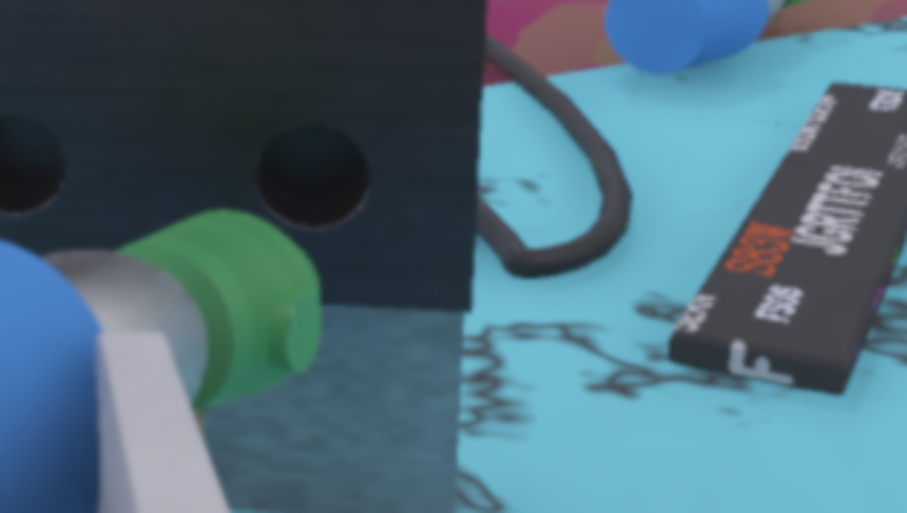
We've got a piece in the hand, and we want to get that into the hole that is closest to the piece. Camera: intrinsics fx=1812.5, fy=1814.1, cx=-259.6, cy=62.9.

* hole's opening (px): (312, 177)
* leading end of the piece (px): (272, 286)
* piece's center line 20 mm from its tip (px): (142, 335)
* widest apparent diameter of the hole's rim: 113 px
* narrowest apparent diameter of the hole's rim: 101 px
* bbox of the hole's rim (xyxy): [256, 126, 368, 227]
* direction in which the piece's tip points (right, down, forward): [0.65, -0.07, 0.75]
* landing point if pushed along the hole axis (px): (276, 222)
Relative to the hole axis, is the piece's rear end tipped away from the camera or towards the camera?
towards
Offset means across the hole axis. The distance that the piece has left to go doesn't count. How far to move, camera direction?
4.0 mm toward the camera.
